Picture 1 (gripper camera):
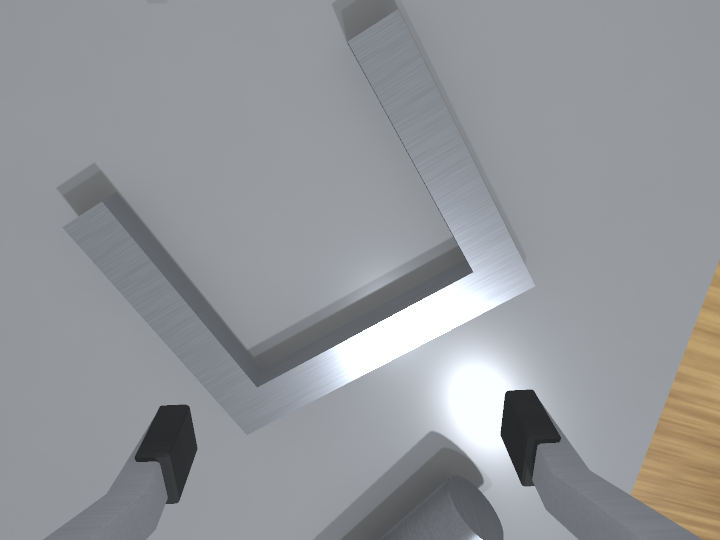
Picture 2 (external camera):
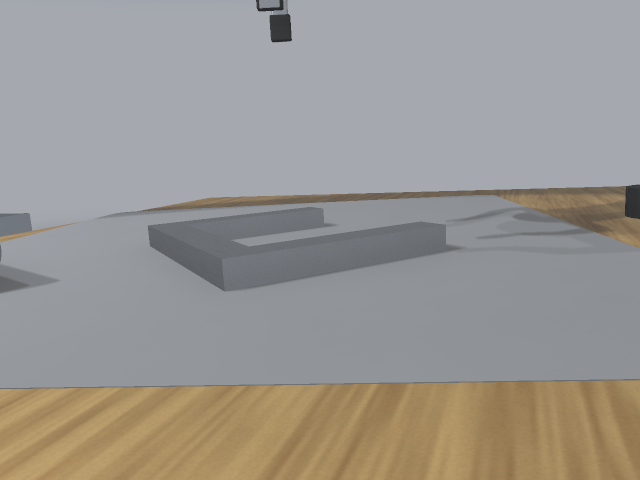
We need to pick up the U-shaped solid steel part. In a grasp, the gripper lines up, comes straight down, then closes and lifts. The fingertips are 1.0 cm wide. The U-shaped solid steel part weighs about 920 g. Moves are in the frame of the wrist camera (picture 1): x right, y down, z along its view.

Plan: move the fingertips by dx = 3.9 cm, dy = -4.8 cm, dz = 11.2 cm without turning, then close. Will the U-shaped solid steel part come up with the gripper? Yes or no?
No

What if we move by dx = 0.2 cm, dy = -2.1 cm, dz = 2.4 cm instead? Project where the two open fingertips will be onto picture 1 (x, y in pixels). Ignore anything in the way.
(233, 321) and (485, 311)

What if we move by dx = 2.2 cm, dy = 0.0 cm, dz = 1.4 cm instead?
(300, 408) and (571, 397)

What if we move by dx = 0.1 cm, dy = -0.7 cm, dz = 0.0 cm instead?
(199, 394) and (506, 381)

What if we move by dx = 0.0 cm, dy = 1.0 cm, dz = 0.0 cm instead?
(194, 471) and (502, 457)

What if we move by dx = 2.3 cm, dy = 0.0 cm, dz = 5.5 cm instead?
(319, 375) and (525, 366)

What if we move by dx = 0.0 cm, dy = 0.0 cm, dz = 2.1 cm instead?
(221, 401) and (479, 390)
